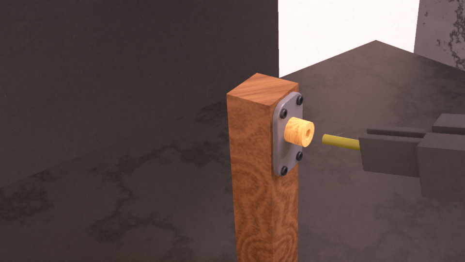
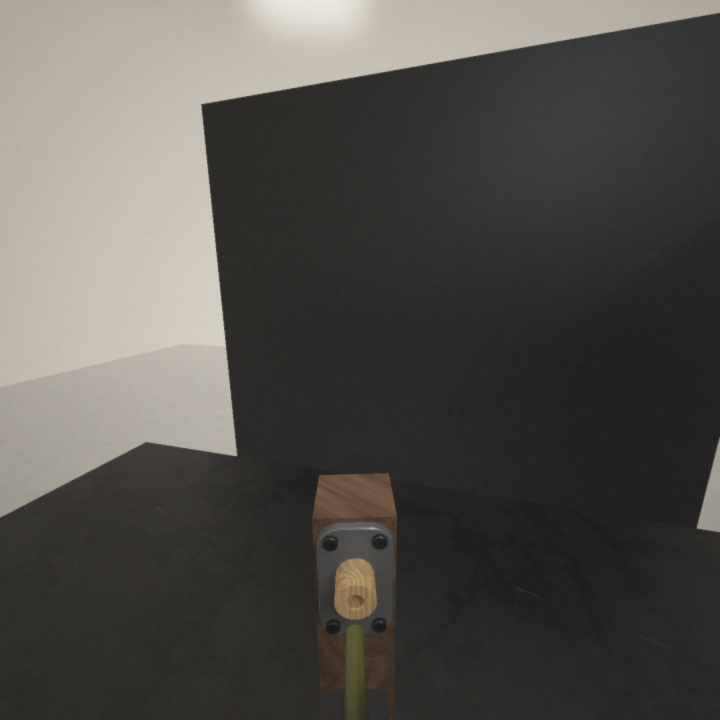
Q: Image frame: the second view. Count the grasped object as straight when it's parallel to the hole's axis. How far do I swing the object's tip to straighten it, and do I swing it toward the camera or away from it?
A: 7°, toward the camera
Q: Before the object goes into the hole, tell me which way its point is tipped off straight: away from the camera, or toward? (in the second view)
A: Away
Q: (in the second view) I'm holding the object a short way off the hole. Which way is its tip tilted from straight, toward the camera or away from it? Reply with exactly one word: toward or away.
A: away
